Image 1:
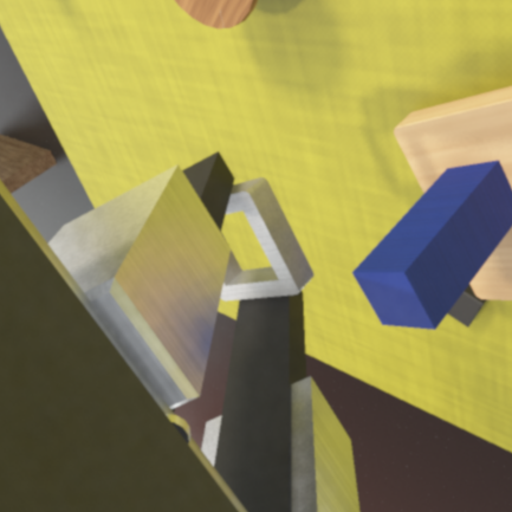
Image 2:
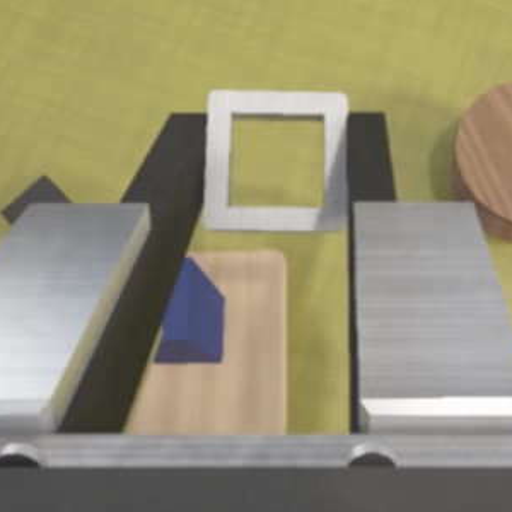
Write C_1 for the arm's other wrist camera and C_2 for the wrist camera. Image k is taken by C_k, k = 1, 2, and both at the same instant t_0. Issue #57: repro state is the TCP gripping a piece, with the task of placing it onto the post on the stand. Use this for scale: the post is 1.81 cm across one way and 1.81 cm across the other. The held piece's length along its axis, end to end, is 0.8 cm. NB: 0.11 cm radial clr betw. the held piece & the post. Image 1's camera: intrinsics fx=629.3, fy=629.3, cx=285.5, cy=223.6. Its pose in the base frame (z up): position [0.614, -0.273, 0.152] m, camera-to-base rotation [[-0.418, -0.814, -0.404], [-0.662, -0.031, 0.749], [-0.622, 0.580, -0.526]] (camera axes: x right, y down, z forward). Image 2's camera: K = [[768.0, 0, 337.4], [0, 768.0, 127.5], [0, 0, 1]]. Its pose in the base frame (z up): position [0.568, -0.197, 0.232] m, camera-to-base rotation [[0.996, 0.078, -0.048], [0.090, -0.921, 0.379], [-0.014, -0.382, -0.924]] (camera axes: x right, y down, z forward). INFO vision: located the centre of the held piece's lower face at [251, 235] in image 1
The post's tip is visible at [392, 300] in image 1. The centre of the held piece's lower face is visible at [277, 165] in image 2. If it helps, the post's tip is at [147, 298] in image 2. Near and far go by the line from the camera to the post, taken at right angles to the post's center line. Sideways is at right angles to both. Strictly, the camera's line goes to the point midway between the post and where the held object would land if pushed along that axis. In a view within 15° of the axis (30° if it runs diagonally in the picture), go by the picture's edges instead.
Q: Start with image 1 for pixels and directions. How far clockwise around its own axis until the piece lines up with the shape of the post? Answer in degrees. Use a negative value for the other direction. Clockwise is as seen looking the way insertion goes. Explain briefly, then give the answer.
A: Across its leading end, its midline runs from [225, 186] to [275, 281]
Matched to the post, that would run from [225, 186] to [276, 281]
So it's rolled about 1° clockwise
=> -1

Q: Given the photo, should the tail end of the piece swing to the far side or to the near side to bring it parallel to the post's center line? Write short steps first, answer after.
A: Leading end at [251, 235]
10 mm back along its center line: [228, 254]
If it were straight, that would be at [226, 257]
The difference has a component of 3.5 px to the near side
At about 1.76 px/mm, that's 3.5 / 1.76 = 2.0 mm
Its tail end leans asin(2.0 / 10) = 12° that way, so its leading end points to the far side
=> Far side
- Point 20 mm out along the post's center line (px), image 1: [348, 354]
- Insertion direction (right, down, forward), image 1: [0.62, -0.58, 0.53]
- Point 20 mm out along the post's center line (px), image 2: [122, 280]
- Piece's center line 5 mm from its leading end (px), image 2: [277, 161]
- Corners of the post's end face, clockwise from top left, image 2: [110, 258], [190, 256], [186, 339], [102, 341]
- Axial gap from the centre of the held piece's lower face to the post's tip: 9.5 mm
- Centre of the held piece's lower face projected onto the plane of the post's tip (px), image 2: [281, 179]
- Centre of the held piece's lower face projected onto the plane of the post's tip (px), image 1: [273, 214]
